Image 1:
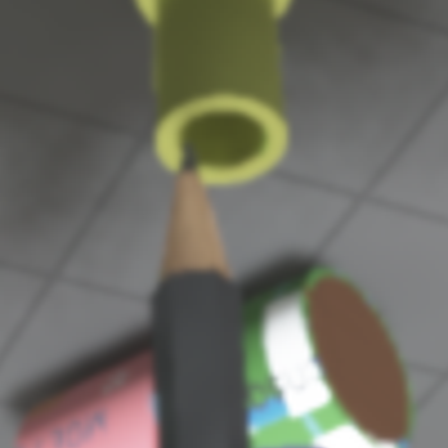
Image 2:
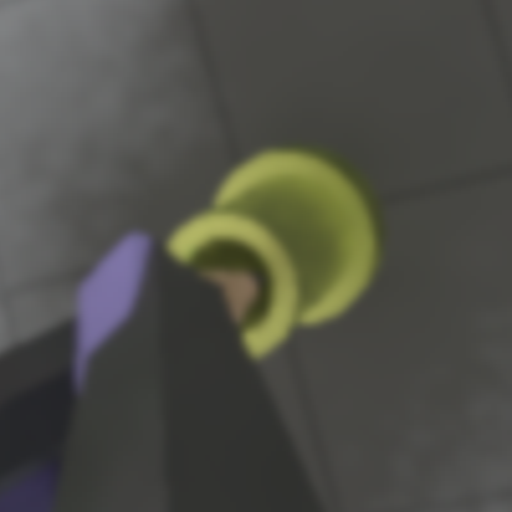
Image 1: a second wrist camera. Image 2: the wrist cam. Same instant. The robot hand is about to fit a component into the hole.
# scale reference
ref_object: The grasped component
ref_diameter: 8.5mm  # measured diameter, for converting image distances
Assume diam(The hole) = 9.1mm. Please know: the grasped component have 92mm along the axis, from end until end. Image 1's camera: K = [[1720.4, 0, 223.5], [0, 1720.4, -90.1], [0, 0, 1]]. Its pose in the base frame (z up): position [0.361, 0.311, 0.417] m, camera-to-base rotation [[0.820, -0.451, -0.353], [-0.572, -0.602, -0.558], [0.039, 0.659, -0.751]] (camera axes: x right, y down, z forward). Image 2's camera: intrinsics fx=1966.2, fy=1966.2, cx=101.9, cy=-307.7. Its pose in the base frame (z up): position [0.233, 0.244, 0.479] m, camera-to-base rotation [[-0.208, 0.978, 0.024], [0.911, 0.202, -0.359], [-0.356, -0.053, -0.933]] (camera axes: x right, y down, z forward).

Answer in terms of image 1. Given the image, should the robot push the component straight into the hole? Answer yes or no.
No. Tilt the component's back end 4 degrees toward the camera, pivoting on its leading end. Move the component 3 mm right and 1 mm away from the camera. Then guide it straight in.
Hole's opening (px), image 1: [221, 141]
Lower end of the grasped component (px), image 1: [187, 144]
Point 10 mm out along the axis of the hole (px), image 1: [225, 219]
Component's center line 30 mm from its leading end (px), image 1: [202, 417]
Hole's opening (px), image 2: [226, 287]
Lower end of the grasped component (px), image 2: [258, 278]
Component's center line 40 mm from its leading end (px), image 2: [75, 380]
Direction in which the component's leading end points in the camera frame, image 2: [0.41, 0.08, 0.91]
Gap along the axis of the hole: 1 mm
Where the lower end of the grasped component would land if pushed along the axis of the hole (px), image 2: [262, 274]
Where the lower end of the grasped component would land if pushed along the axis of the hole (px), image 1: [186, 133]

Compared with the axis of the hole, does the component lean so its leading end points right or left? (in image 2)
Right

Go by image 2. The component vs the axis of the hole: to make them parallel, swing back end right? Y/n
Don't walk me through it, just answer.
Yes
